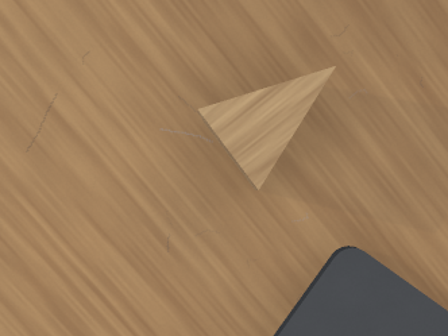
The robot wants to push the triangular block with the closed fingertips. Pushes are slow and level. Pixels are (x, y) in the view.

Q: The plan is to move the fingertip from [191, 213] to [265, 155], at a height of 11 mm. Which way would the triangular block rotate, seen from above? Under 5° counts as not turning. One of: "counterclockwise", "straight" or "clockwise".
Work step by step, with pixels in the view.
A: In the view, it goes mostly right.
The center of mass is at [261, 128].
The push's line passes below the center of mass.
Pushing right, below the center of mass, turns it counterclockwise.
Answer: counterclockwise
